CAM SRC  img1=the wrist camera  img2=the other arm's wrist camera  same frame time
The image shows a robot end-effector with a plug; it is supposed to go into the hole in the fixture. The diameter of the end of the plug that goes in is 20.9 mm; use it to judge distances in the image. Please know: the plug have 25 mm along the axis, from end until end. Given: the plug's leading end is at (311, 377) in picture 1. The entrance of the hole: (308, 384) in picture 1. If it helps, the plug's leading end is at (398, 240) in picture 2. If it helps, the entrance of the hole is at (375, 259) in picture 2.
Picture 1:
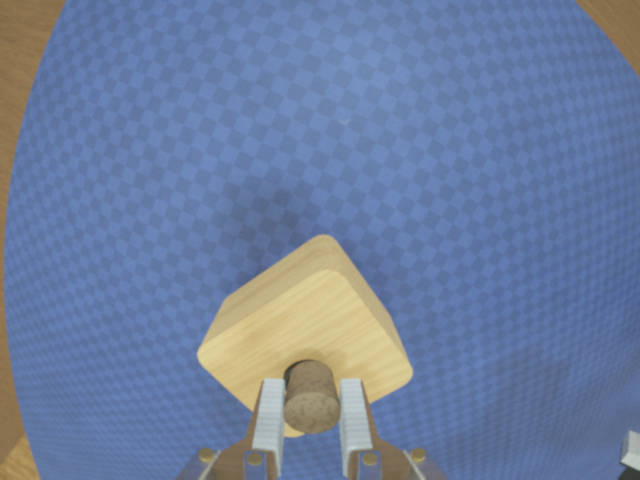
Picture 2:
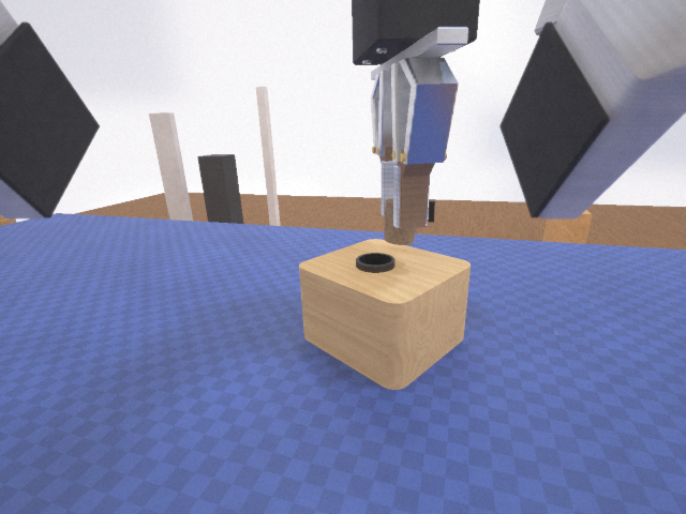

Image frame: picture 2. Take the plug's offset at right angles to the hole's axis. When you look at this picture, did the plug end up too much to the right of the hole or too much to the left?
right
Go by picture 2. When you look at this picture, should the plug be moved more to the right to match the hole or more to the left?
left
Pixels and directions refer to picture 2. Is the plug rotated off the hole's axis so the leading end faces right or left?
Left
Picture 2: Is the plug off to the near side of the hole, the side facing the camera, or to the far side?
far
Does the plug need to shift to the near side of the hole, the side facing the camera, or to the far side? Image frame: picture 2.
near
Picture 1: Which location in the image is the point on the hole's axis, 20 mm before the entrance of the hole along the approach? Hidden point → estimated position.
(307, 413)
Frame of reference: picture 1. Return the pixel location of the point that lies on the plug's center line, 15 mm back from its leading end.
(311, 398)
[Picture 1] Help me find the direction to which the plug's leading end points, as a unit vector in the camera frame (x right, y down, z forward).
[-0.02, -0.20, 0.98]
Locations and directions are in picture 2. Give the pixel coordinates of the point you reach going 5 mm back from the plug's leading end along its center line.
(399, 233)
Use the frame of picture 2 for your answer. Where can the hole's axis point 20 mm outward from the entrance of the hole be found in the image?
(375, 229)
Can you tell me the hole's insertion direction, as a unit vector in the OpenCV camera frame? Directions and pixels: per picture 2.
[0.03, 0.94, 0.34]
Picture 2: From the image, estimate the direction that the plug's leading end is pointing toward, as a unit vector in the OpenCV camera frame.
[-0.07, 0.94, 0.35]
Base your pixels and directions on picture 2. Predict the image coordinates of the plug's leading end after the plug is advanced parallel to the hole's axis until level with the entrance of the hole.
(398, 258)
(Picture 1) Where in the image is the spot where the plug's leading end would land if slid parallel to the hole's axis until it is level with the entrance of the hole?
(311, 361)
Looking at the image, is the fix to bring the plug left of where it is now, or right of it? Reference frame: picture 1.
The fix is to bring it left.
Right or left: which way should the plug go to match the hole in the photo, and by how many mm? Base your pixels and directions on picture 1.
Left, 1.4 mm
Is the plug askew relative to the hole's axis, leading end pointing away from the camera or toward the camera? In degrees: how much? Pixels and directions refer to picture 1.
Away, 5°
